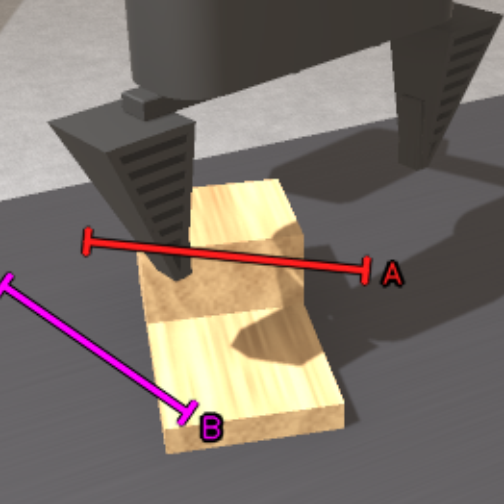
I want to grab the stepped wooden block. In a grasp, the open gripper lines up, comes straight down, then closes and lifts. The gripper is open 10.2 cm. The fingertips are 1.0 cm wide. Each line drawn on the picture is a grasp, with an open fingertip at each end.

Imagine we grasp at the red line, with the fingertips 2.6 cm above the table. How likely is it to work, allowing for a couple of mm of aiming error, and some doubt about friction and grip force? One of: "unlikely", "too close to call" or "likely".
likely
